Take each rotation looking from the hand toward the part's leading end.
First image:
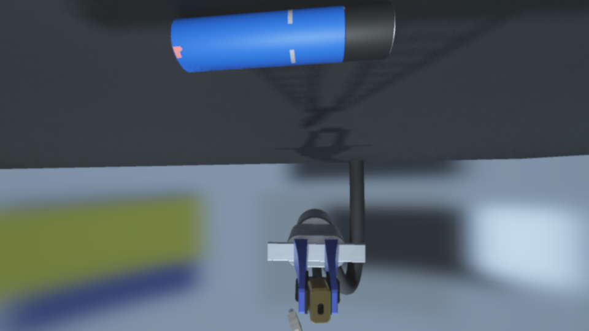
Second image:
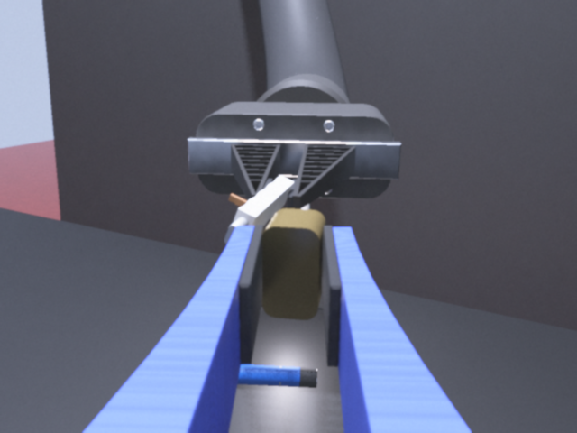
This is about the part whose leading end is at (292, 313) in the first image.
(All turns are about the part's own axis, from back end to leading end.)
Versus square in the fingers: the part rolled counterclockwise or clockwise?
counterclockwise
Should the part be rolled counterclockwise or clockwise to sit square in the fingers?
clockwise
